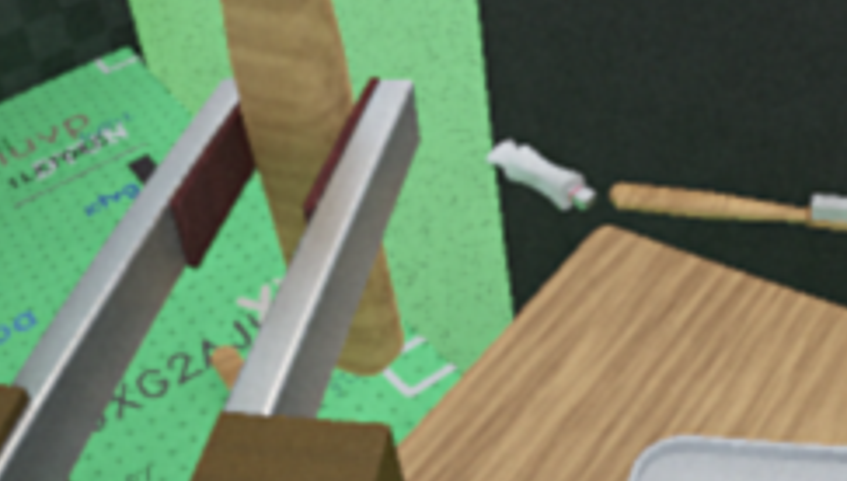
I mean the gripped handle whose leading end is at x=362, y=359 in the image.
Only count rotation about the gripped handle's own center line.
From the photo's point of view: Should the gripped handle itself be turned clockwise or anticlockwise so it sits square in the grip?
Anticlockwise

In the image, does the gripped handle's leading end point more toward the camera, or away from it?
Away

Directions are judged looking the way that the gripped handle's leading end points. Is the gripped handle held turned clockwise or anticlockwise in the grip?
Clockwise
